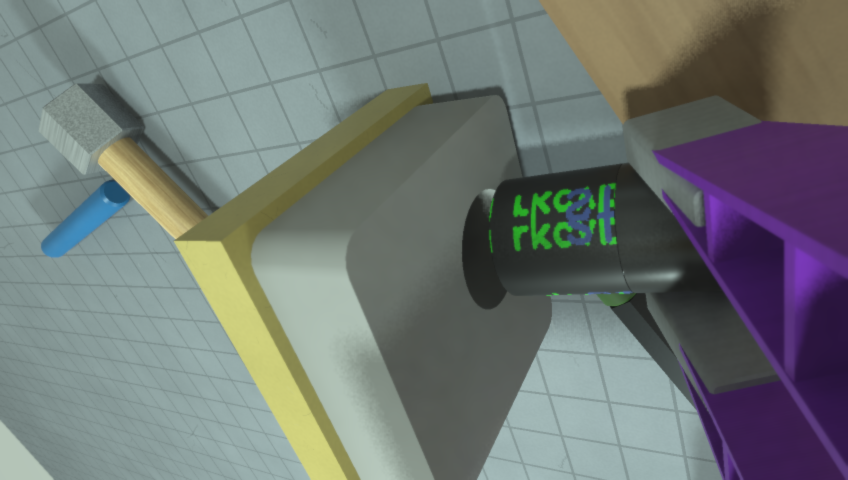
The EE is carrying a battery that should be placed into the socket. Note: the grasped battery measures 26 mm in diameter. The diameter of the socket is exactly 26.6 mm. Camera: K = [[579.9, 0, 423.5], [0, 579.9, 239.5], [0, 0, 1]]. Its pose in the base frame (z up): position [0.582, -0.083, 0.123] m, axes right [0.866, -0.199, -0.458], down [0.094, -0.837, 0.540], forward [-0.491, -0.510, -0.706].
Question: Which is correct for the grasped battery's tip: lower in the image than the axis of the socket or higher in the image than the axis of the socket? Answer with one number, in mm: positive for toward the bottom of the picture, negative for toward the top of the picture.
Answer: -3
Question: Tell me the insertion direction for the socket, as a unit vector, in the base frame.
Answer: [-0.99, -0.10, 0.00]
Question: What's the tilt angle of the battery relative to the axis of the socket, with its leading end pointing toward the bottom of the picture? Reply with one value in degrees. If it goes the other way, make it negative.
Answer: 4.7
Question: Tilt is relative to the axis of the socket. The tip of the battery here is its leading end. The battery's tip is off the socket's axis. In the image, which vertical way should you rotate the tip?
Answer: Up
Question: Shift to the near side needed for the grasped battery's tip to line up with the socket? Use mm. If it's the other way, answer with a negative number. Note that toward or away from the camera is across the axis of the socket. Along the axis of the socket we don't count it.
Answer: 3
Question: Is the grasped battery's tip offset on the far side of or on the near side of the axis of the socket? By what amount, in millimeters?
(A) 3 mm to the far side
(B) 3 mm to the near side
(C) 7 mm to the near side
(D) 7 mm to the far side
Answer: A
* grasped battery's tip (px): (512, 237)
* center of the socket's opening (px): (490, 249)
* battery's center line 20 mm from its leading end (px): (603, 230)
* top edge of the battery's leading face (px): (509, 179)
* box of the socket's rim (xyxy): [461, 189, 515, 309]
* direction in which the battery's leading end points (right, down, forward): [-0.85, 0.07, 0.52]
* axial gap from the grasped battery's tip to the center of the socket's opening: 4 mm
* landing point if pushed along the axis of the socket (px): (497, 237)
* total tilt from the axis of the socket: 4.8 degrees
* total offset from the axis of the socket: 4 mm
